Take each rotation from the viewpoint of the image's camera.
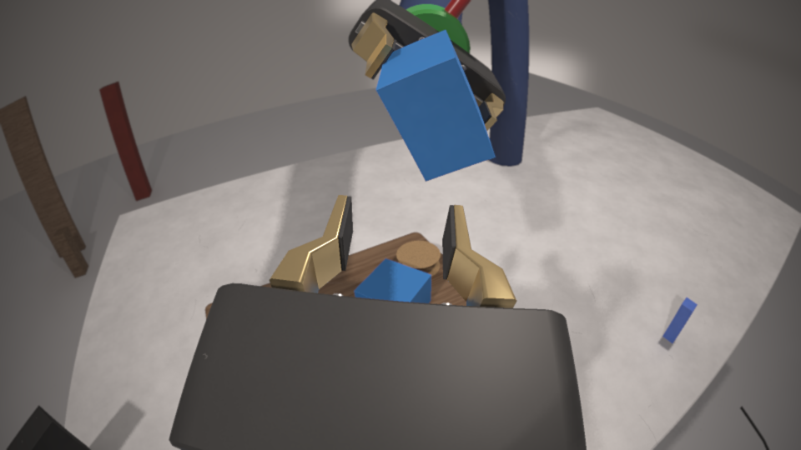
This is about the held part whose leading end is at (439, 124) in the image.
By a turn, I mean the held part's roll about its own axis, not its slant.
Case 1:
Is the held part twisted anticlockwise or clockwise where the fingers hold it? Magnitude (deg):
Clockwise, 31°

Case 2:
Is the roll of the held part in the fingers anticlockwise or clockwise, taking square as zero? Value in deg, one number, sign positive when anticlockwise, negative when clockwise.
-31
